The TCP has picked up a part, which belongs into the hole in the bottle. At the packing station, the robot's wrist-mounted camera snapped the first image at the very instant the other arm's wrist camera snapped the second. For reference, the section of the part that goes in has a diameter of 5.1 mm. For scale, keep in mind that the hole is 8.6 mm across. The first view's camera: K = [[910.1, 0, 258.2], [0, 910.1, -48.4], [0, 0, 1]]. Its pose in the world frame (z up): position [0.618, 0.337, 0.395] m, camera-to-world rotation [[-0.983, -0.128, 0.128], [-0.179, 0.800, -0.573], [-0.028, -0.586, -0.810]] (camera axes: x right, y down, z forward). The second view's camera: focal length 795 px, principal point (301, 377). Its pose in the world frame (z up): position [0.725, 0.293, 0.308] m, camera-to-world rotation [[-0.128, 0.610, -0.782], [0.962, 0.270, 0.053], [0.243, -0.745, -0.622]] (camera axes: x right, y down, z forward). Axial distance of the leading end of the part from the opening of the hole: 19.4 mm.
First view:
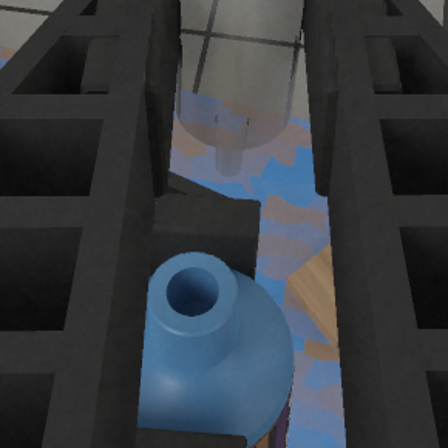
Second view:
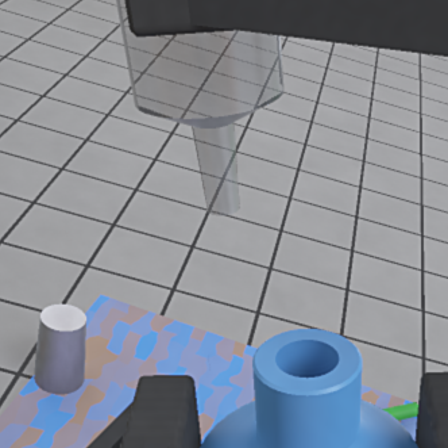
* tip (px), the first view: (228, 166)
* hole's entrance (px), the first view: (192, 291)
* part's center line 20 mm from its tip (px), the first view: (235, 75)
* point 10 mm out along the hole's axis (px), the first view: (191, 256)
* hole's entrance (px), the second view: (307, 358)
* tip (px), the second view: (223, 209)
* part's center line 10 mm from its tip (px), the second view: (213, 128)
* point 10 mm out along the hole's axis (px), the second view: (306, 294)
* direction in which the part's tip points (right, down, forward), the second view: [0.06, 0.82, 0.57]
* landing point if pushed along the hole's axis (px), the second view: (234, 337)
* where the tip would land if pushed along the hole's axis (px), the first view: (228, 237)
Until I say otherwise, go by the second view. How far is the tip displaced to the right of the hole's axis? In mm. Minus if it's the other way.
-9.9
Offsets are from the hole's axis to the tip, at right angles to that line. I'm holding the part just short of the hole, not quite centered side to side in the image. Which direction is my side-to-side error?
Leftward.
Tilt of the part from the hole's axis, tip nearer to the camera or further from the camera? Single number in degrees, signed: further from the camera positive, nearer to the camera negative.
-3
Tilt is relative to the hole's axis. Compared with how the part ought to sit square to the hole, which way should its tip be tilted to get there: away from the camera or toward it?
Away from the camera
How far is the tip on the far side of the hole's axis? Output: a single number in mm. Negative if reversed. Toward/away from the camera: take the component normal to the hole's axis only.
5.6
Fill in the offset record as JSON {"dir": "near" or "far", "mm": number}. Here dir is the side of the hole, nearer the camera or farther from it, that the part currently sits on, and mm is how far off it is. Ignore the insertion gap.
{"dir": "far", "mm": 5.6}
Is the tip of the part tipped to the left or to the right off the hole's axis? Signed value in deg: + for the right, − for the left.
3
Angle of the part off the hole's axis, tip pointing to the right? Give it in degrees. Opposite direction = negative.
3
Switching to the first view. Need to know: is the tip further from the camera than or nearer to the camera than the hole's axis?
further
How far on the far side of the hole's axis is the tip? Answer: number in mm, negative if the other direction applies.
9.5
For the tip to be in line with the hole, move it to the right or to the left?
left
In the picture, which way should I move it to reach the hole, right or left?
left
